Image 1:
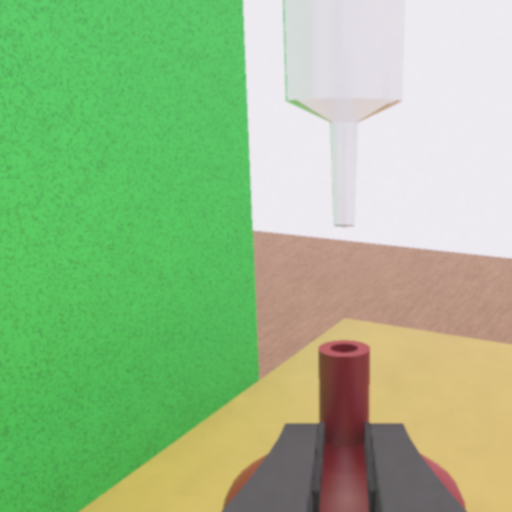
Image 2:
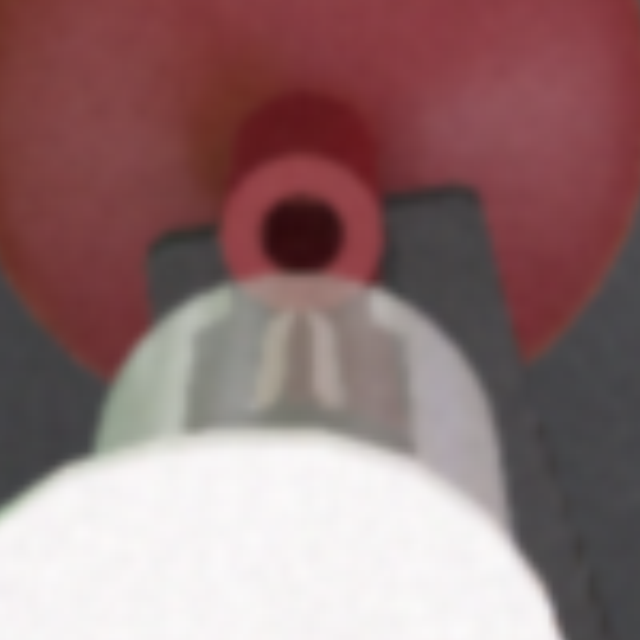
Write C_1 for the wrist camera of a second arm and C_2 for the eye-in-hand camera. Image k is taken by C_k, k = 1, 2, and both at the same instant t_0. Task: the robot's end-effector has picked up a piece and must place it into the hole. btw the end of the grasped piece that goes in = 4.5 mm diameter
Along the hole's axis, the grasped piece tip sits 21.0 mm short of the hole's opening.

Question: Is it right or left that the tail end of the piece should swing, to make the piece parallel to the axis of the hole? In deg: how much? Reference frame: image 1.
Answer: 0.0 degrees
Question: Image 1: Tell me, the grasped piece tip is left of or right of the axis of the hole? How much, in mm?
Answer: 0 mm
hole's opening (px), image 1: (344,348)
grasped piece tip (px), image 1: (344,225)
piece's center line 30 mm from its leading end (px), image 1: (344,18)
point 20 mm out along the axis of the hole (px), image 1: (344,231)
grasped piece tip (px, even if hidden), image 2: (299,344)
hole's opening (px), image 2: (302,235)
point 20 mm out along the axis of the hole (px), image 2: (299,338)
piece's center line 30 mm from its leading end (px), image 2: (295,556)
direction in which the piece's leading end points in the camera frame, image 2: [0.00, -0.34, 0.94]
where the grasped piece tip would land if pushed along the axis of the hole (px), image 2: (302,234)
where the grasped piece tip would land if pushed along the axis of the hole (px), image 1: (344,348)
